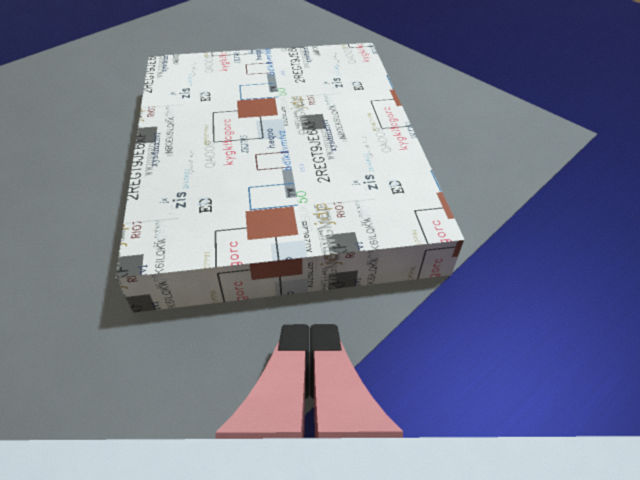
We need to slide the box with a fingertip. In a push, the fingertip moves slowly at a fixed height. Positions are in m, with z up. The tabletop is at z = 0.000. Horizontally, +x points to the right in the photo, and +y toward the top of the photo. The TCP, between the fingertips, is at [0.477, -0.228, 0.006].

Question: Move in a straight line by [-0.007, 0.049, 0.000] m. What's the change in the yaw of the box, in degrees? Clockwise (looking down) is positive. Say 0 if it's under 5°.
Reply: 0

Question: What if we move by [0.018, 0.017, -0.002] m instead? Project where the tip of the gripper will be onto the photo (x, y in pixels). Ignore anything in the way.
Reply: [361, 306]
